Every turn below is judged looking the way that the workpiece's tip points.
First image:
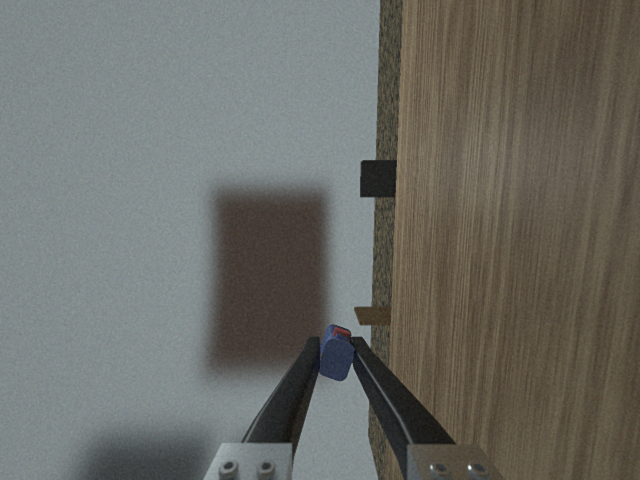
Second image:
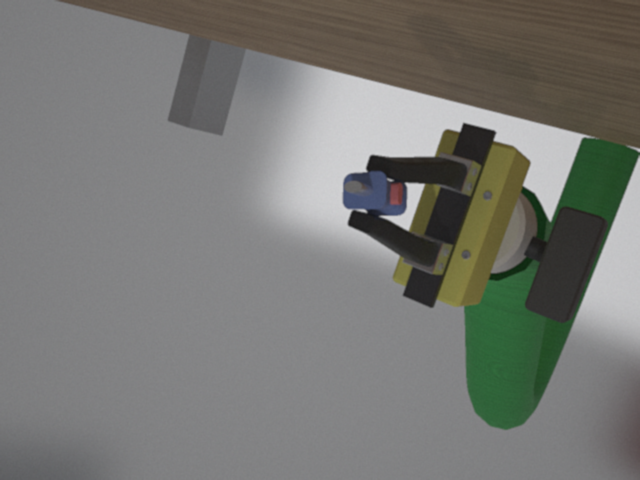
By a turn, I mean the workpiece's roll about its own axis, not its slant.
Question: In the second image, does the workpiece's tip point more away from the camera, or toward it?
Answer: toward
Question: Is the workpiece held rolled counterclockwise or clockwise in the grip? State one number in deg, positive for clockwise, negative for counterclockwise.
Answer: 19
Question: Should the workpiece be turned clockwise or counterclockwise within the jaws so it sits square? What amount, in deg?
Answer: counterclockwise, 19°
